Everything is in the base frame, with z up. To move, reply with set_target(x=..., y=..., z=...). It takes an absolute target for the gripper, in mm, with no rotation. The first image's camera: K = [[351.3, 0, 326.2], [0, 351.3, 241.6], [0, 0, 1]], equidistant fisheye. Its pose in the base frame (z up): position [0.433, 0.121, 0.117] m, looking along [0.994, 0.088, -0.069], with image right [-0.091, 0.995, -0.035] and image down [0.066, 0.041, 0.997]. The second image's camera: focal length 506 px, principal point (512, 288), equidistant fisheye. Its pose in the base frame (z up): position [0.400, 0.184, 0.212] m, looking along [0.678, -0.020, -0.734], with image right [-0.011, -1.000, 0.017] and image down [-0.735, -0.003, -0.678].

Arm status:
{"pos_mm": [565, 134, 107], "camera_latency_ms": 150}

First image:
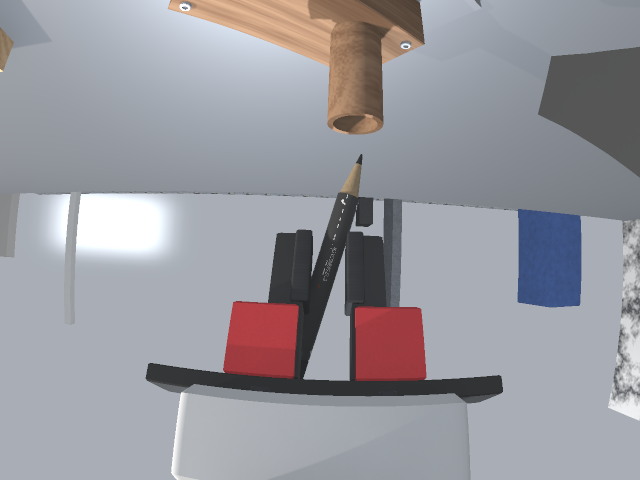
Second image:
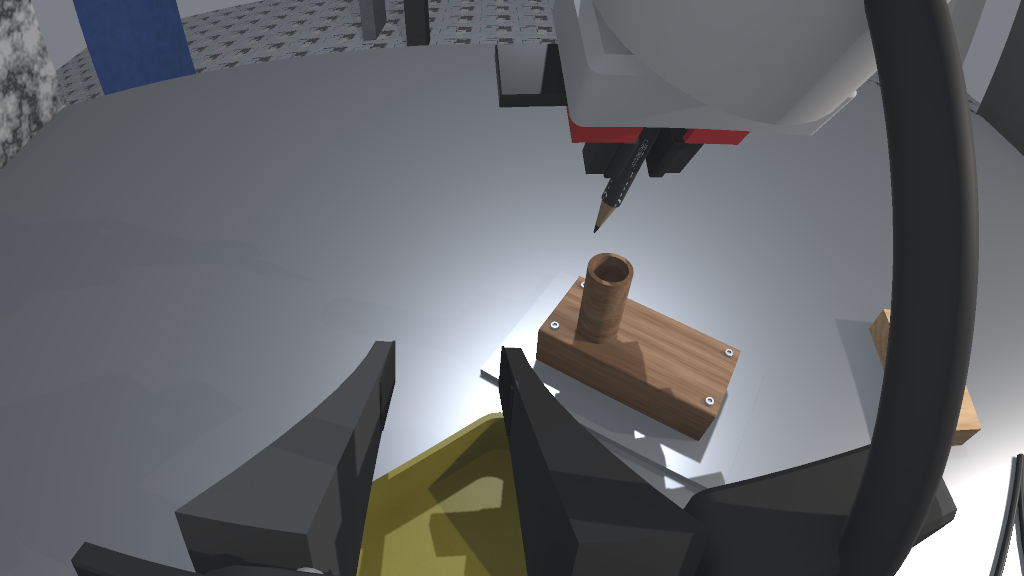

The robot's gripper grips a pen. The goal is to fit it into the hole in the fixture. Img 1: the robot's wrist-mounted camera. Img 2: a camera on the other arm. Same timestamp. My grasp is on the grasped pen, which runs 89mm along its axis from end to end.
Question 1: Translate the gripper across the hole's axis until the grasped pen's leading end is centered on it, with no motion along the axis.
set_target(x=548, y=129, z=107)
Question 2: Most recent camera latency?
150 ms
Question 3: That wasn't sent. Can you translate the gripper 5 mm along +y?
set_target(x=565, y=139, z=107)
